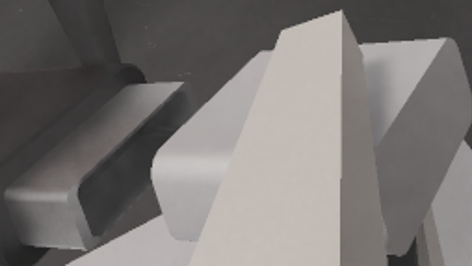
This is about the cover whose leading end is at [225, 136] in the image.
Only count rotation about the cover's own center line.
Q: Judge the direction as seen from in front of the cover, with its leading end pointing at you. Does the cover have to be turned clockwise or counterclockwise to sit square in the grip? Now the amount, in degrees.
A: clockwise, 13.2 degrees
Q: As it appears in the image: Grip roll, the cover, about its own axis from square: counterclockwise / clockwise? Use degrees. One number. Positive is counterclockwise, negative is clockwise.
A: -13.2
